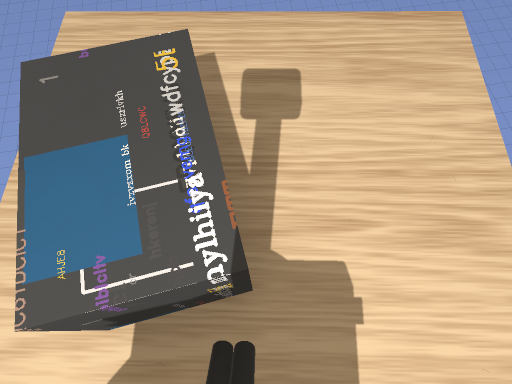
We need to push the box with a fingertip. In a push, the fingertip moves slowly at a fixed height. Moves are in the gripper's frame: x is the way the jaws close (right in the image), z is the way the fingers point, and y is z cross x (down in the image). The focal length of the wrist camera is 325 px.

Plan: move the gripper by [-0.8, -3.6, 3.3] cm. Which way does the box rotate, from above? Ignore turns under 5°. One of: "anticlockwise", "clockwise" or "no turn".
anticlockwise

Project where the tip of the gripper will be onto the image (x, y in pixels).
[221, 224]

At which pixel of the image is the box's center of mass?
[146, 186]

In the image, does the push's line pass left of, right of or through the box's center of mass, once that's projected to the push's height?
Right of it
